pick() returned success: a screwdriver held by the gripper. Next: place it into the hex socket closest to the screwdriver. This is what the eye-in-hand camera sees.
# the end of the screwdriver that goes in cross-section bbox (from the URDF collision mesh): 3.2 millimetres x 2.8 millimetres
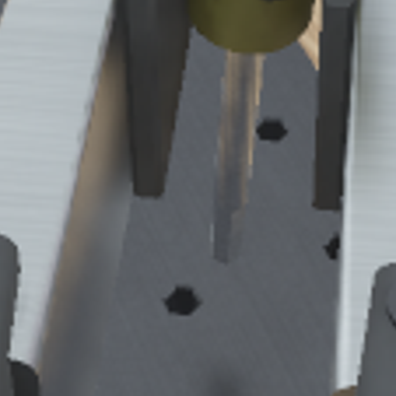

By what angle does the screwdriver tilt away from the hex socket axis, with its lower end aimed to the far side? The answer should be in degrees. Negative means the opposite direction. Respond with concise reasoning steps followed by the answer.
Lower end at (224, 251)
30 mm back along its center line: (243, 71)
If it were straight, that would be at (223, 26)
The difference has a component of 41.2 px to the near side
At about 8.18 px/mm, that's 41.2 / 8.18 = 5.0 mm
Its top leans asin(5.0 / 30) = 10° that way, so its lower end points to the far side
Answer: 10
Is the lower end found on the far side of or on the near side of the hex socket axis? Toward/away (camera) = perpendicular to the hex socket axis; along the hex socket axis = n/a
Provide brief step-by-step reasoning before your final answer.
Lower end at (224, 251), hex socket at (182, 300)
Gap along the axis ≈ 10.6 mm
Pushed straight in, it lands at (224, 318)
Its miss has a component of 19.4 px to the near side
Scale that way ≈ 7.93 px/mm
Offset = 19.4 / 7.93 = 2.4 mm
Answer: Near side
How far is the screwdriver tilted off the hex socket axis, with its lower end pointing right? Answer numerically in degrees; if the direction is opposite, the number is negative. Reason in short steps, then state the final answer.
Lower end at (224, 251)
30 mm back along its center line: (243, 71)
If it were straight, that would be at (223, 26)
The difference has a component of 18.2 px right
At about 11.75 px/mm, that's 18.2 / 11.75 = 1.5 mm
Its top leans asin(1.5 / 30) = 3° that way, so its lower end points left
Answer: -3
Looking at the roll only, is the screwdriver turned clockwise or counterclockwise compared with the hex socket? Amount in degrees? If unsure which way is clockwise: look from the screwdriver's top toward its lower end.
Can't tell exactly from this view: probably between 20° clockwise and 12° counterclockwise. I'd look again from closer, or from another side.
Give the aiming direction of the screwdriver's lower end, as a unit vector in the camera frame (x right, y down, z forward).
[-0.06, 0.63, 0.77]
